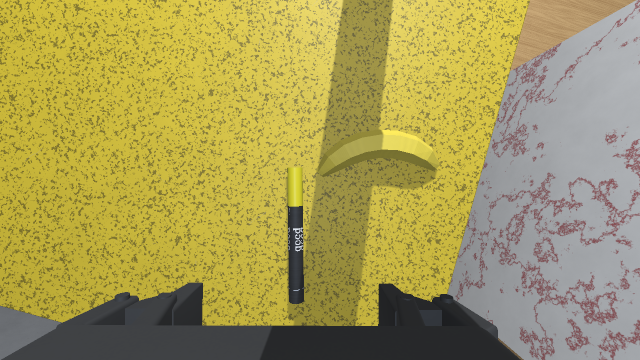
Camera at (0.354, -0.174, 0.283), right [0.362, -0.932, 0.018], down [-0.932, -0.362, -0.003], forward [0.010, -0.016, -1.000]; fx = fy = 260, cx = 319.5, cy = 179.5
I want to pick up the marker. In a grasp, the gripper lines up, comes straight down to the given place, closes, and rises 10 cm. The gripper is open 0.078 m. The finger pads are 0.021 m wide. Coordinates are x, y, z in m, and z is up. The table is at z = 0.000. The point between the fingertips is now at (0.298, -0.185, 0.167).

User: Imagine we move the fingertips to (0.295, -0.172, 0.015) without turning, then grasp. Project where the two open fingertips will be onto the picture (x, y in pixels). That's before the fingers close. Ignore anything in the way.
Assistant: (254, 232) and (330, 233)

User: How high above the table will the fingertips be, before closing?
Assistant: 0.015 m

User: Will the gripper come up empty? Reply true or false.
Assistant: true
